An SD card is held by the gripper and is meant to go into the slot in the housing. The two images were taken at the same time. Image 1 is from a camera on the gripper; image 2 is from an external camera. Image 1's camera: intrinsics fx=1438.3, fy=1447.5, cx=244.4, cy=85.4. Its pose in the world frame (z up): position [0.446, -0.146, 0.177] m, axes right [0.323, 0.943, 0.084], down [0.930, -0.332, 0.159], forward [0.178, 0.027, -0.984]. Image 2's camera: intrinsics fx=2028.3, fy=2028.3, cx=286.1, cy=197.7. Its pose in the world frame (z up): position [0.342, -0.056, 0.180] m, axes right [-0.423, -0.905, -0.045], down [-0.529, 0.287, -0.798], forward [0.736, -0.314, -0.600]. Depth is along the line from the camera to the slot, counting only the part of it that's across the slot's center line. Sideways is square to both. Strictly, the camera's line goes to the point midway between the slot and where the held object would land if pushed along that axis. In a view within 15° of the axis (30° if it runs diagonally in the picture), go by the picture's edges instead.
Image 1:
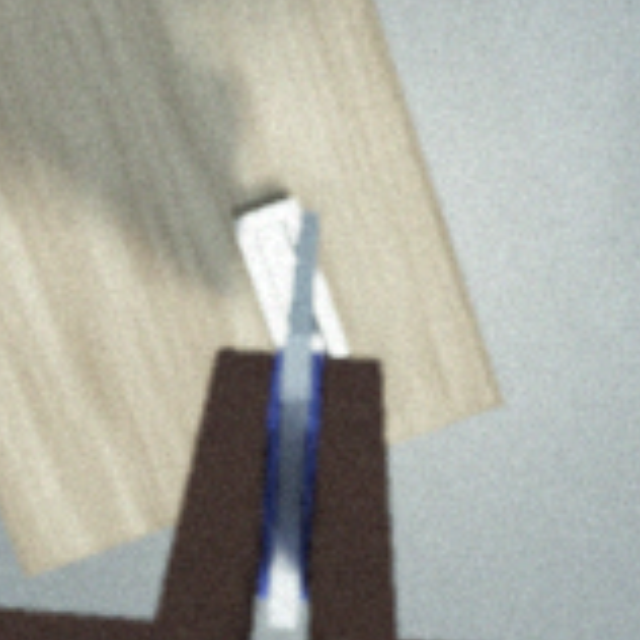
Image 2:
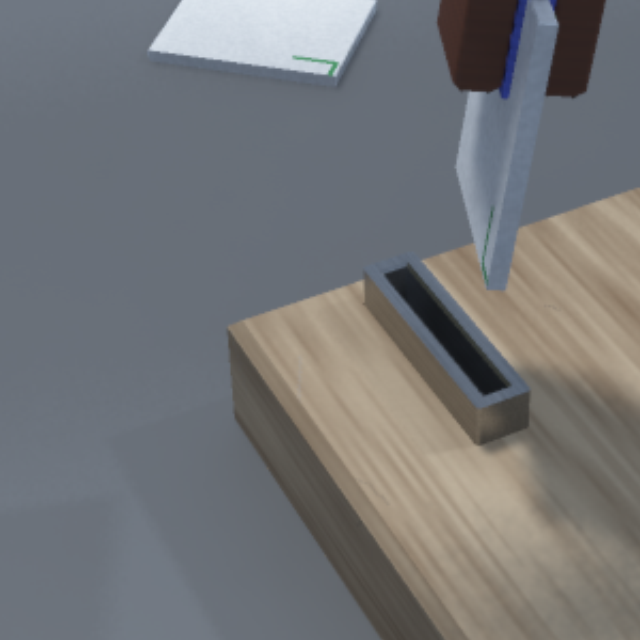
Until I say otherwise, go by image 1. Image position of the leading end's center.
(303, 328)
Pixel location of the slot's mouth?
(305, 329)
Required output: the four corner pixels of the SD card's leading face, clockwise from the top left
(299, 209), (320, 210), (307, 442), (286, 440)
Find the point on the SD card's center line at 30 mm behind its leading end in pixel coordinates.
(291, 473)
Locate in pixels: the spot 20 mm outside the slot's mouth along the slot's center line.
(331, 395)
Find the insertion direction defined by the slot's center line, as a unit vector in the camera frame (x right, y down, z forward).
[-0.08, -0.16, 0.98]
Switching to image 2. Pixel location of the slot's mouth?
(443, 326)
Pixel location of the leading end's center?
(479, 227)
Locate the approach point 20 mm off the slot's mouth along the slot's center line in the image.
(443, 191)
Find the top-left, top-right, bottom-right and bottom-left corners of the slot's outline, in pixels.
(383, 271), (405, 264), (507, 384), (484, 393)
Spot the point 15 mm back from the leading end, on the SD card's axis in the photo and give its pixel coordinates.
(501, 110)
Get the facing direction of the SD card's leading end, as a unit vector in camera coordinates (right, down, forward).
[-0.10, 0.83, 0.54]
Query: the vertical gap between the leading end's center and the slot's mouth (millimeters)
19.7 mm
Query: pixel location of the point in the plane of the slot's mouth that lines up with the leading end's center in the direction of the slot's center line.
(477, 361)
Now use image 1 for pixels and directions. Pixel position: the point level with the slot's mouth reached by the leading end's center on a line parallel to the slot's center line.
(281, 270)
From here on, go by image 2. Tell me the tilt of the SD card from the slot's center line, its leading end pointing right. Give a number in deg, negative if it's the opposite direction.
-8
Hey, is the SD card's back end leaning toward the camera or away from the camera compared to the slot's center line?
away
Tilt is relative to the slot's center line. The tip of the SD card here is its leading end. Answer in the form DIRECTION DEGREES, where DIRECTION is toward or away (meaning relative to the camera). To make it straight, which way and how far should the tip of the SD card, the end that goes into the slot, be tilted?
away 5
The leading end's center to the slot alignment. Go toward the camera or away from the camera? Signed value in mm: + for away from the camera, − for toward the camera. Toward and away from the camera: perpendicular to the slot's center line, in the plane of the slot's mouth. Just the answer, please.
6.2
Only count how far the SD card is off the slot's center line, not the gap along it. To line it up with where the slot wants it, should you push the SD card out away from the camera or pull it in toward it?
Push out
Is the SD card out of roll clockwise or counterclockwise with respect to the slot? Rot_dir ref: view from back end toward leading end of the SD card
clockwise
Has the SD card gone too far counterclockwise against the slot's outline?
No
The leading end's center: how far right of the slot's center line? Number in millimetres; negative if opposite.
4.0
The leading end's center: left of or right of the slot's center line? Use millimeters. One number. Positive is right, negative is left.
4.0
